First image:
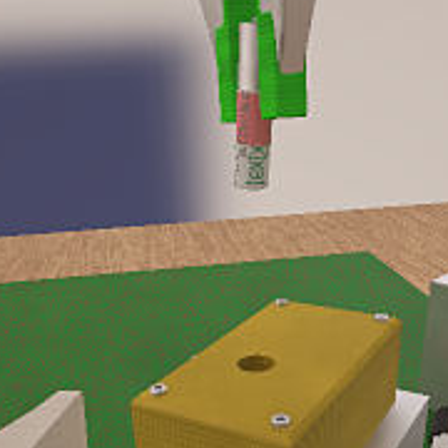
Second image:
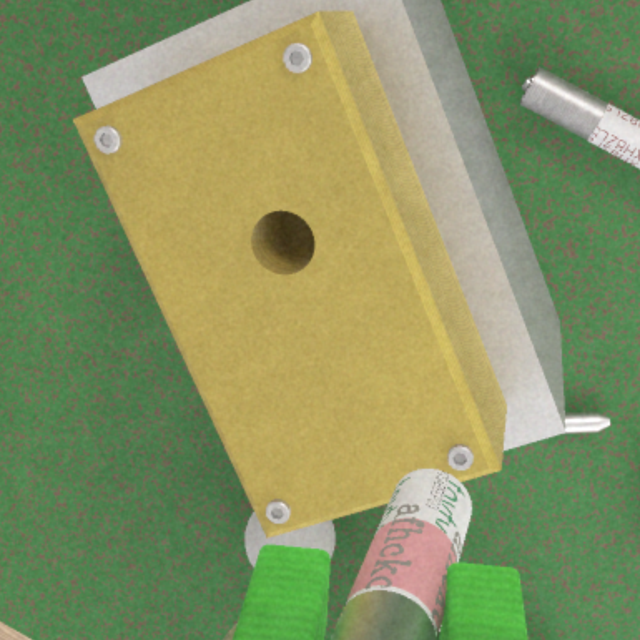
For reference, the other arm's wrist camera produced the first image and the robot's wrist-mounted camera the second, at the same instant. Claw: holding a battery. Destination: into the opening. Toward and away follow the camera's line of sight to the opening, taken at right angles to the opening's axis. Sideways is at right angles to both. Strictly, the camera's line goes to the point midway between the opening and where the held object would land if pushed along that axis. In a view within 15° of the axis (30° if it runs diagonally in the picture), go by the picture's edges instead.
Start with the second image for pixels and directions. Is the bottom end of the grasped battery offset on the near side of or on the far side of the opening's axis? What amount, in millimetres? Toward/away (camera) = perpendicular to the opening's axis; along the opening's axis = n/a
7.2 mm to the far side
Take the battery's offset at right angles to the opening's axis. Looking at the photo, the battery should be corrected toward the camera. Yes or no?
Yes
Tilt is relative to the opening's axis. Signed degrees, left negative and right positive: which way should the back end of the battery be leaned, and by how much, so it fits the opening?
+2°
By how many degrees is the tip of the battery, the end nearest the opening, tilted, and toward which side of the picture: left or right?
2° to the right
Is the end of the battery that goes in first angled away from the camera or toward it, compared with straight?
toward
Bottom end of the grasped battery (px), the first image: x=251, y=186
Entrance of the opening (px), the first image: x=256, y=363
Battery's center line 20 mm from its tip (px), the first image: x=254, y=116
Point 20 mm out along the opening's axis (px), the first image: x=254, y=296
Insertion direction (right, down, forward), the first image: [0.04, 0.89, 0.46]
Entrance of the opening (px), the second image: x=282, y=243
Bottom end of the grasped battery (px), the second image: x=432, y=503
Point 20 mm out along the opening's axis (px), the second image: x=249, y=272
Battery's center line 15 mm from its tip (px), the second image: x=410, y=566
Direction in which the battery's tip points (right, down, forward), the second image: [0.23, -0.32, 0.92]
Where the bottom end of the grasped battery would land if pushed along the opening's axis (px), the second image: x=458, y=387
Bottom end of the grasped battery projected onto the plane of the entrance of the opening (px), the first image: x=254, y=314
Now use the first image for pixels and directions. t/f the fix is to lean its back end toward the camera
false
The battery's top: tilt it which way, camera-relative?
Away from the camera.
